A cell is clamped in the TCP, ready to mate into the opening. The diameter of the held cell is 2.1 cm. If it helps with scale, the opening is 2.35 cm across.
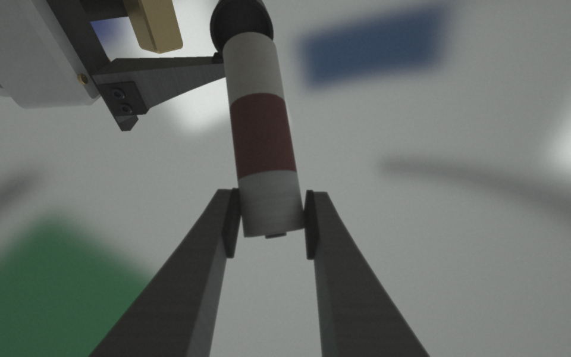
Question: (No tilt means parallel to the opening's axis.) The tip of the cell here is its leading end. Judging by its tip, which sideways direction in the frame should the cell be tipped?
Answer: Right

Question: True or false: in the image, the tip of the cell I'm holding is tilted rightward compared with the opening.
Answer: False

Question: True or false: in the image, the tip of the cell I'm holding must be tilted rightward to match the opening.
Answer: True

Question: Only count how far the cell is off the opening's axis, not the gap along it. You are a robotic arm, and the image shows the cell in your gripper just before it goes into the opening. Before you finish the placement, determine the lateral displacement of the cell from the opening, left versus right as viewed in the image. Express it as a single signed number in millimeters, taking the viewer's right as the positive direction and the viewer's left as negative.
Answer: +2.6 mm

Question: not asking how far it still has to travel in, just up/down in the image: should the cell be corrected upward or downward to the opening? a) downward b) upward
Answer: b

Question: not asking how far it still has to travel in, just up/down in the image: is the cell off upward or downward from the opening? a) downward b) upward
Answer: a

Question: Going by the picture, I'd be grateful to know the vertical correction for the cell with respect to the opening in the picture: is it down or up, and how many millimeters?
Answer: Up, 3.7 mm

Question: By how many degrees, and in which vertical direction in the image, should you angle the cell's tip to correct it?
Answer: 35° down
